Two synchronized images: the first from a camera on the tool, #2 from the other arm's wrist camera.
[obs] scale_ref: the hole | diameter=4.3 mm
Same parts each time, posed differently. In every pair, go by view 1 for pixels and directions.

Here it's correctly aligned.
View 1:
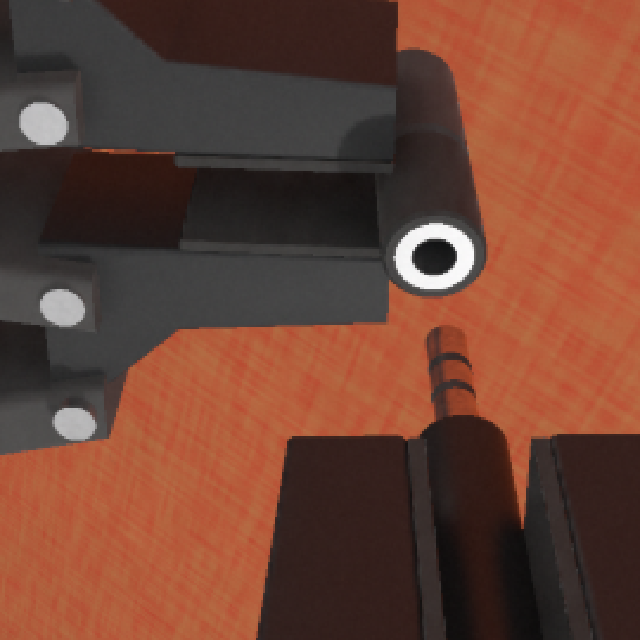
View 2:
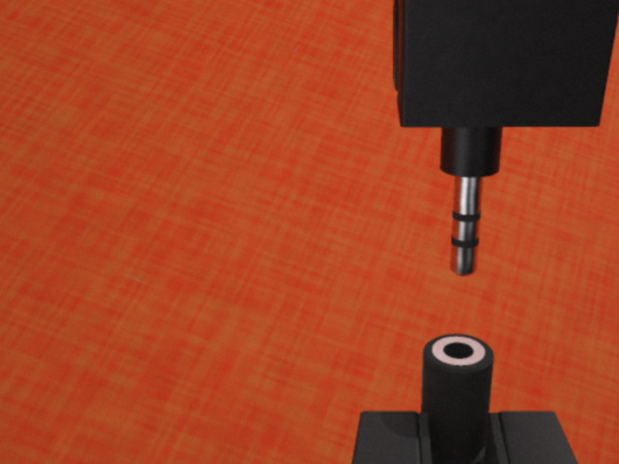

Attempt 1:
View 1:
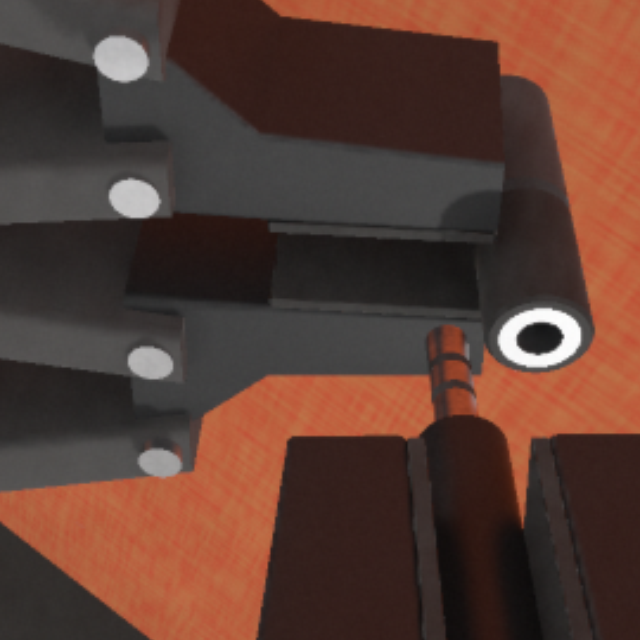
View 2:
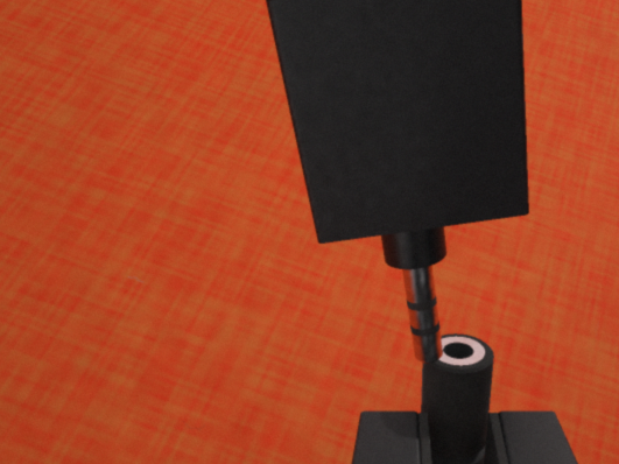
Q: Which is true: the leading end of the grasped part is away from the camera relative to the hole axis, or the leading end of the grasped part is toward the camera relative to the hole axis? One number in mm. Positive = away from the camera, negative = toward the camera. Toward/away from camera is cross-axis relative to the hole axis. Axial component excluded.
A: -6.1

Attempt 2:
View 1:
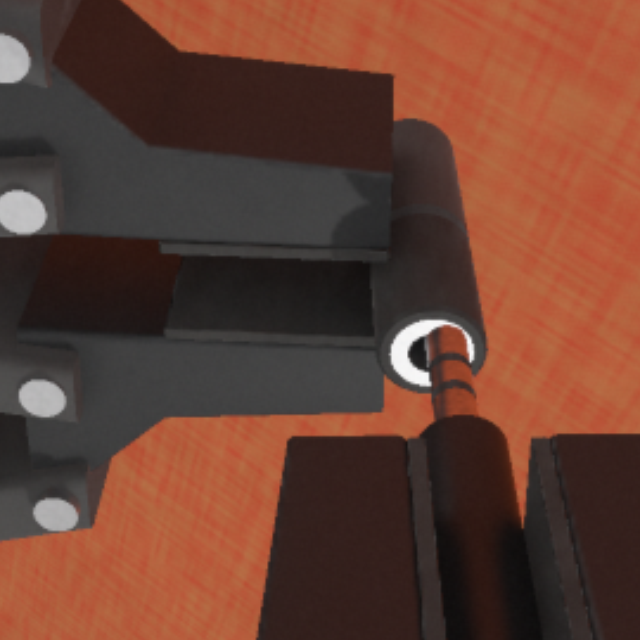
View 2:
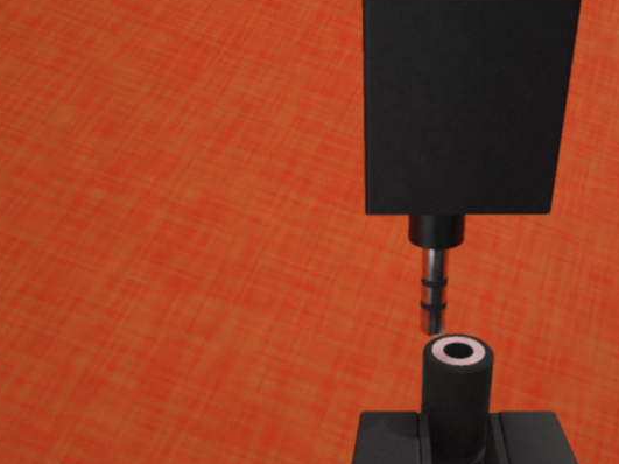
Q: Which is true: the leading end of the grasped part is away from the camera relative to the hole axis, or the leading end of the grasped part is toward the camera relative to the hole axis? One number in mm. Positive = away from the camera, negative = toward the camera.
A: -3.5
